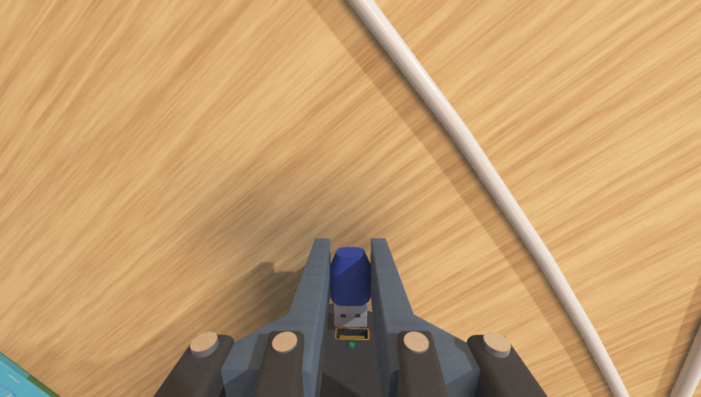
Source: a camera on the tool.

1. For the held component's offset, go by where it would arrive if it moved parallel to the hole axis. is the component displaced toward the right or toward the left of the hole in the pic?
toward the left
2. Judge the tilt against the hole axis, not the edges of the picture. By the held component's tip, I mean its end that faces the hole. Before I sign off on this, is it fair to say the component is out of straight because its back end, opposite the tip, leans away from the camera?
No
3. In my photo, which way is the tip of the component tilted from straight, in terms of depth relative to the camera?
Away from the camera
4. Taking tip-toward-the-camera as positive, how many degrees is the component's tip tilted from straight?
-2 degrees
